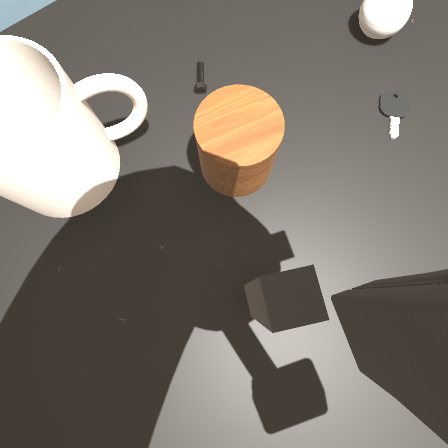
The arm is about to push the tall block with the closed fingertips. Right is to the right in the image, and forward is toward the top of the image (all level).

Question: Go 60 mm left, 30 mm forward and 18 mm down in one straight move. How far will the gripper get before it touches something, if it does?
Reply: All the way
